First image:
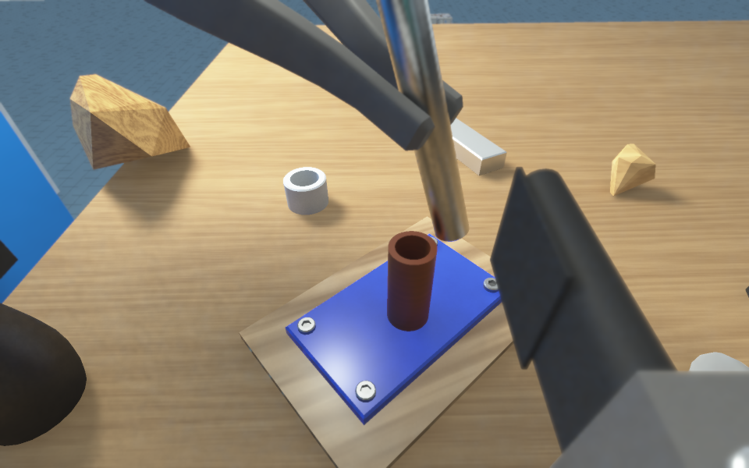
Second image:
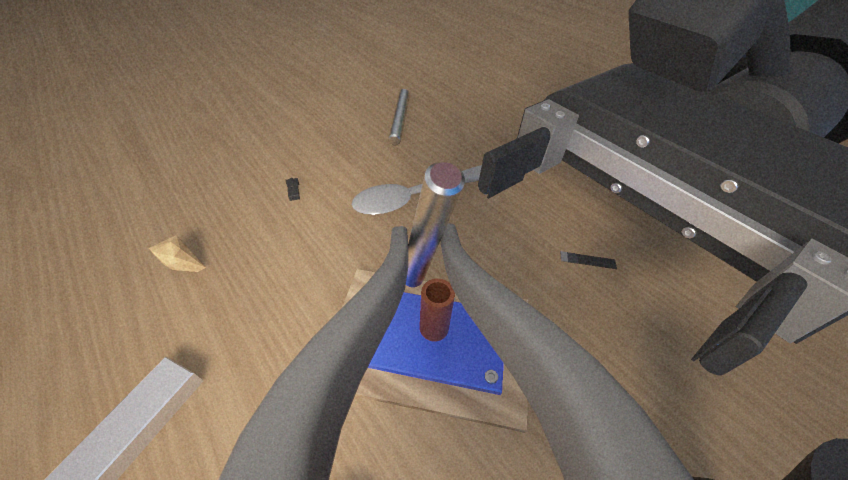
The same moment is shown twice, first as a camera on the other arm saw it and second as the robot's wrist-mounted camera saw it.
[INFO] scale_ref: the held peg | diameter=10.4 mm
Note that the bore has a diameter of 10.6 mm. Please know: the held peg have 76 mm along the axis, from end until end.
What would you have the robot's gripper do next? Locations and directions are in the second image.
Swing the held peg's top 7° left and 15° to the far side, pivoting on its tip. Move the held peg 12 mm right and 6 mm to the near side. Then slide it straight in.
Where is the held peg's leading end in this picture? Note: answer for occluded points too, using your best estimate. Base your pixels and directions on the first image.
[452, 232]
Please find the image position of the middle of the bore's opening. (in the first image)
[412, 247]
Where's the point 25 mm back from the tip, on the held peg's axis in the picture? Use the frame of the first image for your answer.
[436, 161]
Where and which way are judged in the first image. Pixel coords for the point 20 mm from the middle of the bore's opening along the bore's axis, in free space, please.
[416, 192]
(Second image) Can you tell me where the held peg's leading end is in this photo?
[412, 276]
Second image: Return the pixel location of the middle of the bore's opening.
[438, 292]
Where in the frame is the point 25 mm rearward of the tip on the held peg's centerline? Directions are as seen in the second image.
[419, 254]
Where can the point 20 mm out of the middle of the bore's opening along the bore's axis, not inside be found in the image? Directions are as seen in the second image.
[441, 264]
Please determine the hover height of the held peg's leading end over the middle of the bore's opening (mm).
1
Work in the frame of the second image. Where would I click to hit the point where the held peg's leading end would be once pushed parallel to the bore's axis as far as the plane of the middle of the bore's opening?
[412, 278]
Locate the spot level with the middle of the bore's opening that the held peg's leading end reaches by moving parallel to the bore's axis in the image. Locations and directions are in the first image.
[452, 236]
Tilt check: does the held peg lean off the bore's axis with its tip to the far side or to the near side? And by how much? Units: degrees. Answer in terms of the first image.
1° to the near side
